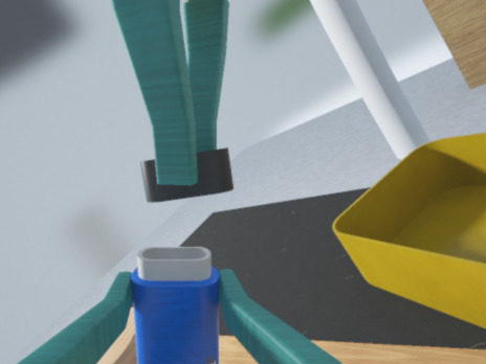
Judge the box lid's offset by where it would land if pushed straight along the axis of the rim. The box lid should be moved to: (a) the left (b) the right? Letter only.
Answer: a

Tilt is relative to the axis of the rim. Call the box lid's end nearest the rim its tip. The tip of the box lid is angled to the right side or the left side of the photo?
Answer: It is angled to the right side.

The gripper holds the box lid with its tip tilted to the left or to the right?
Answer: The tip is tilted to the right.

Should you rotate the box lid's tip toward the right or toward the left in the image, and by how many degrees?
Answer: Toward the left, 7°

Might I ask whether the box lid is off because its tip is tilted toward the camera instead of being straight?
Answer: Yes

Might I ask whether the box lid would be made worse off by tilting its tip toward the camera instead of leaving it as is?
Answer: Yes

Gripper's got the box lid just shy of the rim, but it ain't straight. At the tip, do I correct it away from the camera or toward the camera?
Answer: Away
